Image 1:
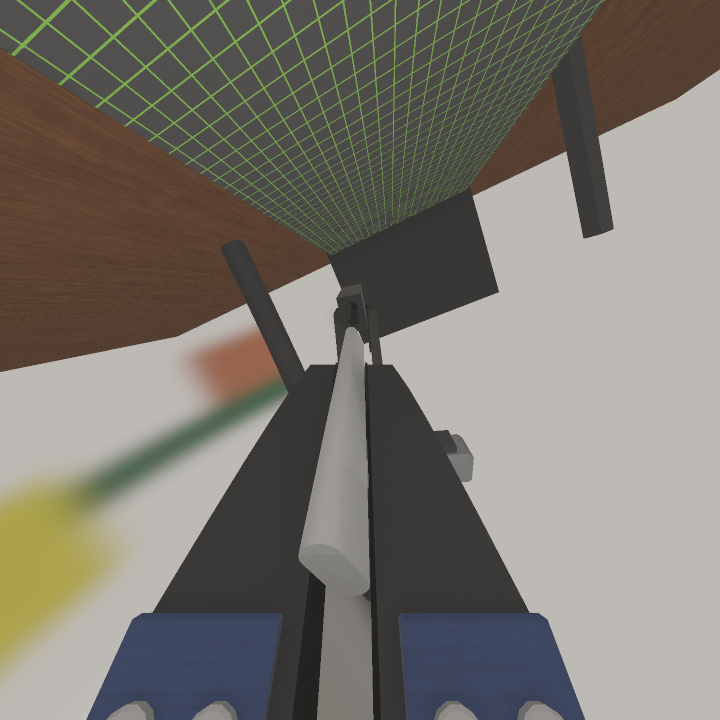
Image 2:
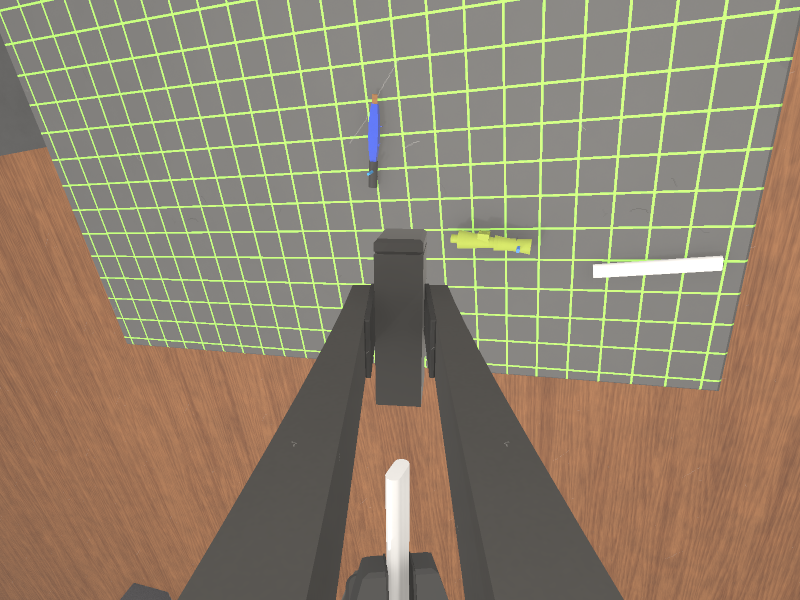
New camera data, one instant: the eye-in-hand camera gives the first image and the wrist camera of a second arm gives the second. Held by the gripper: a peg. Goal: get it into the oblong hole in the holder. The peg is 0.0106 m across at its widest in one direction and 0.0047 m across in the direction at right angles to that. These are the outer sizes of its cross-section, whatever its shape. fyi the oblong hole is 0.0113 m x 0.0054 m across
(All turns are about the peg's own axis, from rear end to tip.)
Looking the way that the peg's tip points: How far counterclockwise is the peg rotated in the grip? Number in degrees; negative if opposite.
29
